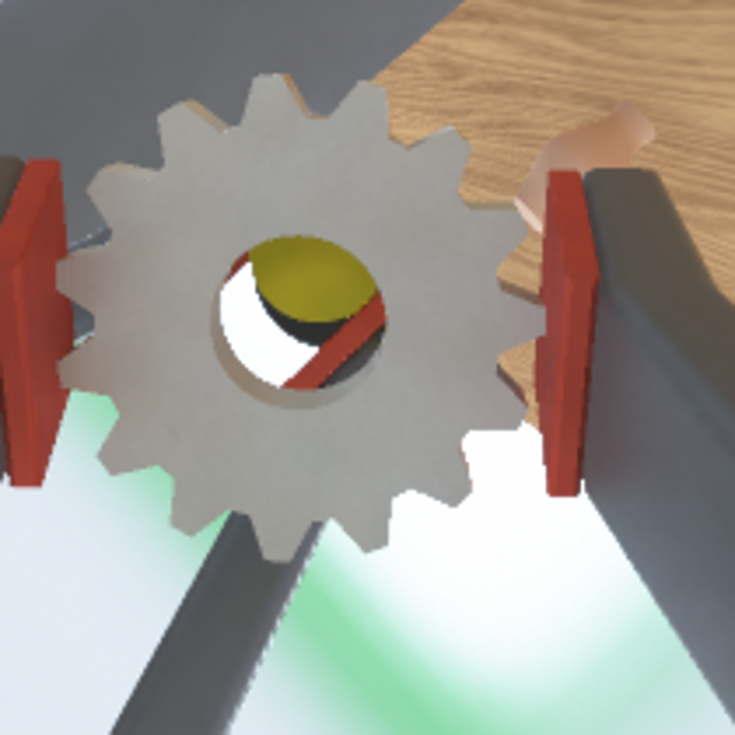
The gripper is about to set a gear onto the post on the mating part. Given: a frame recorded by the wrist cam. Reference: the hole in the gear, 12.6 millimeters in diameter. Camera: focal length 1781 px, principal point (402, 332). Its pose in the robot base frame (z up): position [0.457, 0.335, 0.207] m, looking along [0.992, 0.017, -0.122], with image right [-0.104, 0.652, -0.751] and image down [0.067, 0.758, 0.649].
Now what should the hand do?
Tilt the gear's rear end 8° toward the top of the picture, pivoting on its leading end. Shift the gear 0.06 cm right and 0.44 cm toward the top of the picture. Then push it straight on.
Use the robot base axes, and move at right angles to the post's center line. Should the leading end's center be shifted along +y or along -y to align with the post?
-y
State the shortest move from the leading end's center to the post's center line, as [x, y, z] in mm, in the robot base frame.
[-0.4, -2.9, -3.3]
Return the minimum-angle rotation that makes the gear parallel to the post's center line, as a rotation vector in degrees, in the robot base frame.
[1, -6, 5]
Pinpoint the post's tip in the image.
(317, 253)
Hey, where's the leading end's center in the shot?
(304, 308)
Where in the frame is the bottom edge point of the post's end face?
(317, 322)
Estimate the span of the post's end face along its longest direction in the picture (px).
137 px
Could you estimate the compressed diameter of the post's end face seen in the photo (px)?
136 px
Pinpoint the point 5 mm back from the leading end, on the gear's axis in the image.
(300, 317)
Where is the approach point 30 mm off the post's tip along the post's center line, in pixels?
(299, 240)
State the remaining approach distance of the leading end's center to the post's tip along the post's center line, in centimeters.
Unclear from nearly end-on: roughly 0.70 to 2.30 cm. A look from the side would settle it.
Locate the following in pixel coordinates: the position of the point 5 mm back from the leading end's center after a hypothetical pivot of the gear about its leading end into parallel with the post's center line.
(301, 308)
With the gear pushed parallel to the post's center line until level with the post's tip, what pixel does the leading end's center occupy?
(310, 308)
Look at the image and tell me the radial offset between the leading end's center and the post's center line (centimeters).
0.44 cm
